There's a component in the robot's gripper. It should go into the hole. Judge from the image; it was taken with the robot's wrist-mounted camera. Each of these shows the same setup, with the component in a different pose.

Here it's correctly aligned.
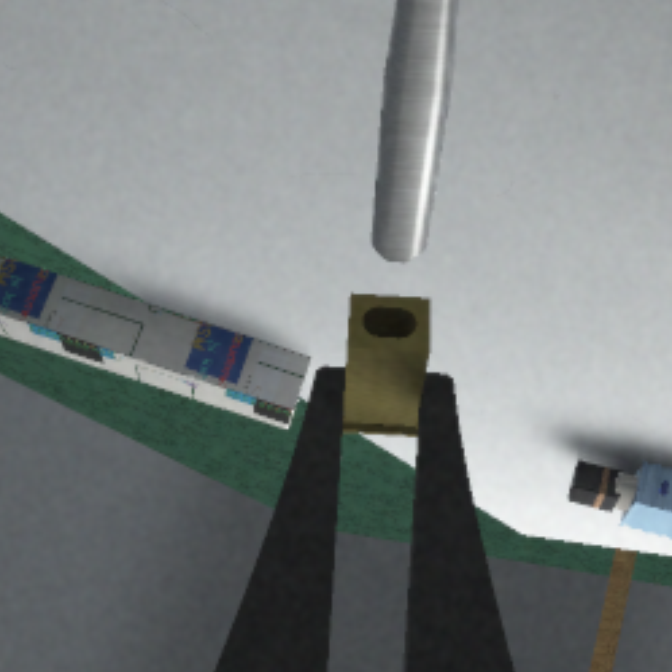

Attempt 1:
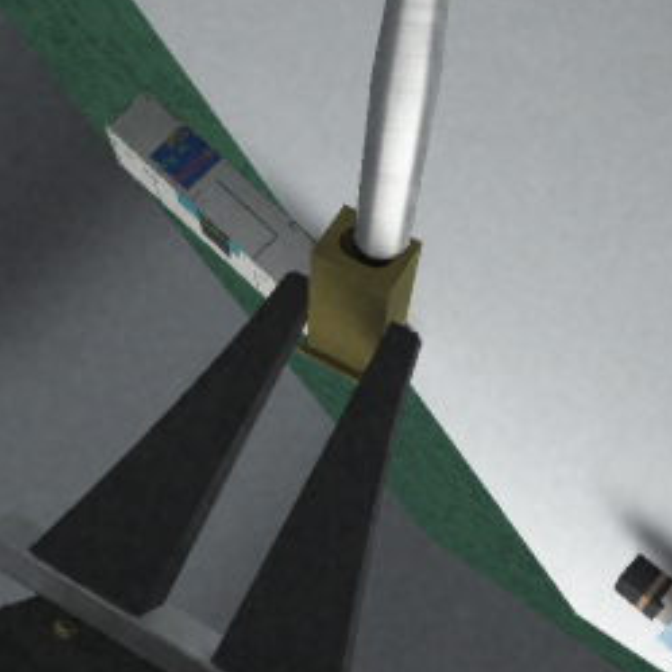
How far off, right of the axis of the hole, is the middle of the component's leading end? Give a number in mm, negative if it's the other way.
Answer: 2.5
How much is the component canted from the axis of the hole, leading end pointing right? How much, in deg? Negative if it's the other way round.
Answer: -0.1
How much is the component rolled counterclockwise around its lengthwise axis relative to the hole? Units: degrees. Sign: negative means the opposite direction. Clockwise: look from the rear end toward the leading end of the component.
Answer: 26.2
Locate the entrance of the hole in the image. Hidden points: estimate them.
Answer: [366, 247]
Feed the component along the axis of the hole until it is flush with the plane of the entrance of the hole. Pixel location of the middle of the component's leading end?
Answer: [379, 255]

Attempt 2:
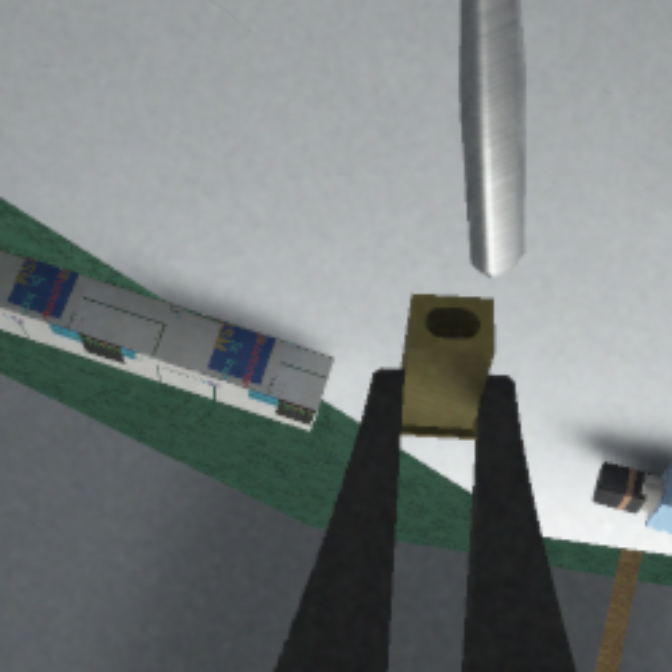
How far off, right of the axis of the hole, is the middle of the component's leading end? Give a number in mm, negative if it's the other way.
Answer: 5.7
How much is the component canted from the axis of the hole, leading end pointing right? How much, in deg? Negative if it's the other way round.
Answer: 9.7
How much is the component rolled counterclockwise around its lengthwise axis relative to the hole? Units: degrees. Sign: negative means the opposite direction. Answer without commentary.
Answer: 25.9
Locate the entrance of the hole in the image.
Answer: [452, 323]
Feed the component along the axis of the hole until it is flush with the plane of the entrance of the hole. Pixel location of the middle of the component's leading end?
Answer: [481, 327]

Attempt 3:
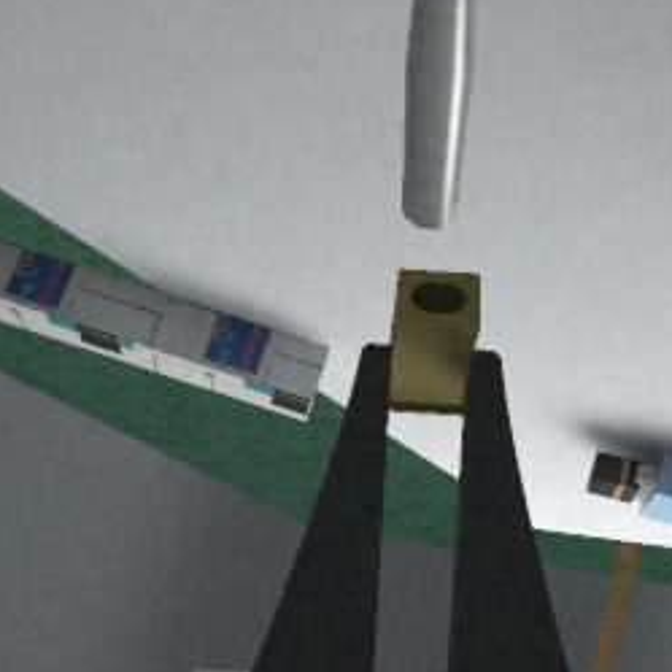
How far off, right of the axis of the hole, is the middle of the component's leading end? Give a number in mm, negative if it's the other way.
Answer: -4.6
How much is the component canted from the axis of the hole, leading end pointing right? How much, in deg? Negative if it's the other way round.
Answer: 2.4
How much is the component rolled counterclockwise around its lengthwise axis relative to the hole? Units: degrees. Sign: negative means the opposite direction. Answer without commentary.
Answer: -7.7
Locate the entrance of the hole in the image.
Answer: [439, 297]
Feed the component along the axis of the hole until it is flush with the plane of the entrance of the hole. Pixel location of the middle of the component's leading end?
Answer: [418, 283]

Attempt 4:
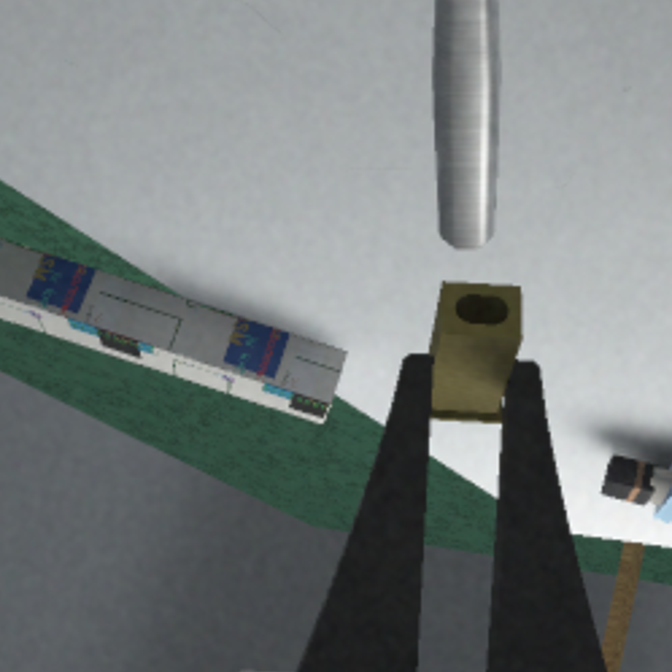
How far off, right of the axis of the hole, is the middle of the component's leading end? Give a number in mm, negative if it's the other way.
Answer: -6.0
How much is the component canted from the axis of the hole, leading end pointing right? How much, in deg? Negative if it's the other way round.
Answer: 6.5
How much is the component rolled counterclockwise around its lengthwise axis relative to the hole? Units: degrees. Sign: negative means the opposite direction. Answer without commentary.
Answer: 0.0
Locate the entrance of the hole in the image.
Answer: [481, 309]
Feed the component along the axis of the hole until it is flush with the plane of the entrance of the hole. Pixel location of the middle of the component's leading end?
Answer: [450, 317]

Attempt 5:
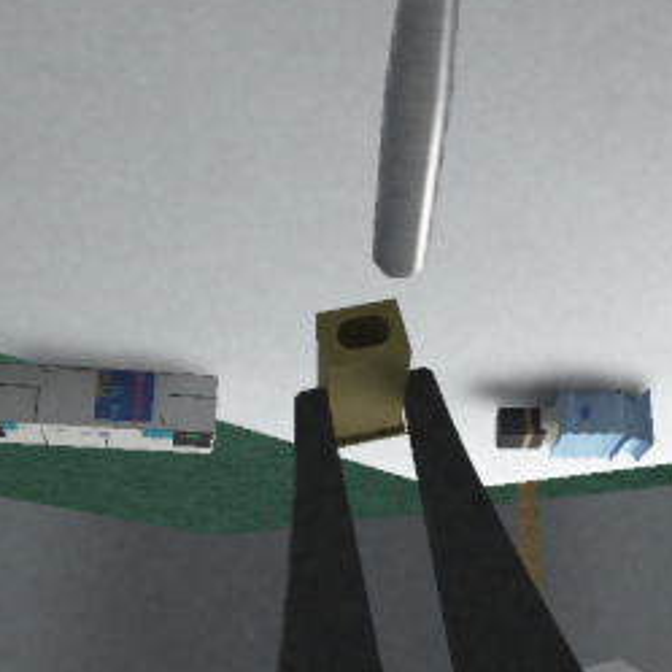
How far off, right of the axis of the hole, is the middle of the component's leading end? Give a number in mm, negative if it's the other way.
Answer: 5.4
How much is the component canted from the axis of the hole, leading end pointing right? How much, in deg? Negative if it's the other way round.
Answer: 0.4
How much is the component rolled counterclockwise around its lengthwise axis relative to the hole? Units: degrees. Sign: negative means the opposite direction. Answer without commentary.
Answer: -16.4
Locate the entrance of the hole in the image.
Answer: [363, 332]
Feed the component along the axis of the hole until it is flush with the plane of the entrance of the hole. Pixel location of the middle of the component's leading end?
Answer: [390, 331]

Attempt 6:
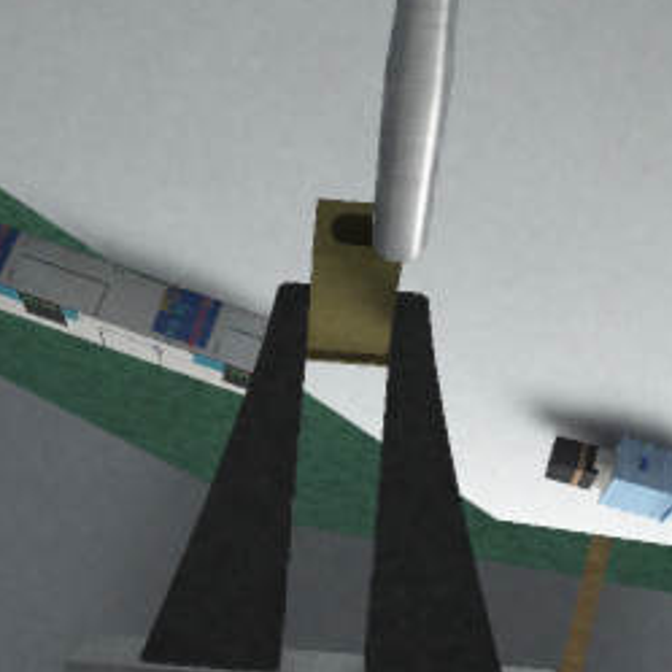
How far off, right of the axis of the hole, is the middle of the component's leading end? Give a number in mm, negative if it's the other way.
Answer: 7.6
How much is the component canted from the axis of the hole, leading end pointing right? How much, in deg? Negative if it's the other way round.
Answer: 1.6
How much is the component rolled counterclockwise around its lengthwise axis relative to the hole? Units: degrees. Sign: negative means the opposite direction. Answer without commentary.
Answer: 0.5
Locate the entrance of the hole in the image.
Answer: [359, 229]
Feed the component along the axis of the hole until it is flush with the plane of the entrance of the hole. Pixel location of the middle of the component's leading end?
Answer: [397, 255]

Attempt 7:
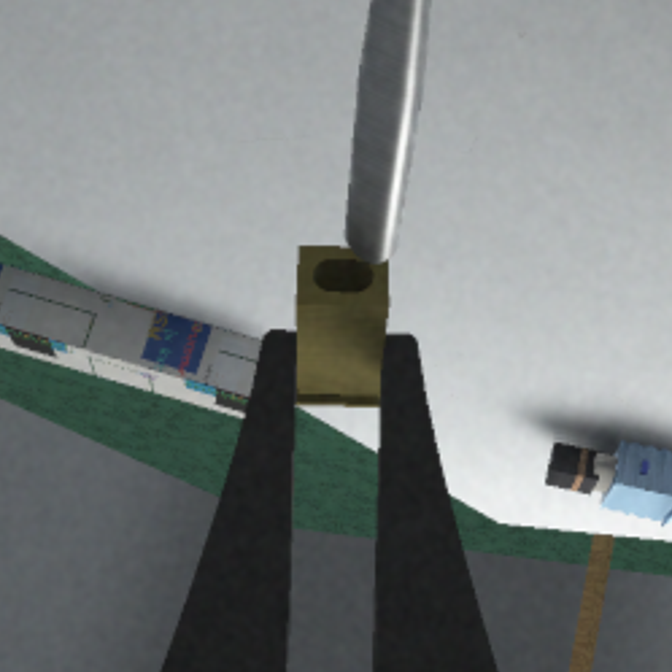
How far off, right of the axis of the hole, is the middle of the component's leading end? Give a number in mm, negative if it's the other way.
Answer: 4.4
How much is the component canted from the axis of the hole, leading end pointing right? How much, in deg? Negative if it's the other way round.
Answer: -1.2
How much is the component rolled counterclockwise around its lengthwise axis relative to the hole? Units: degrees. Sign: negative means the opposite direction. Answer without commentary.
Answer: -30.1
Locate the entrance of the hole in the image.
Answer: [343, 275]
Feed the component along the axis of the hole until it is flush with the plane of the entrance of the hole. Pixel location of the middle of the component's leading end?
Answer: [368, 256]
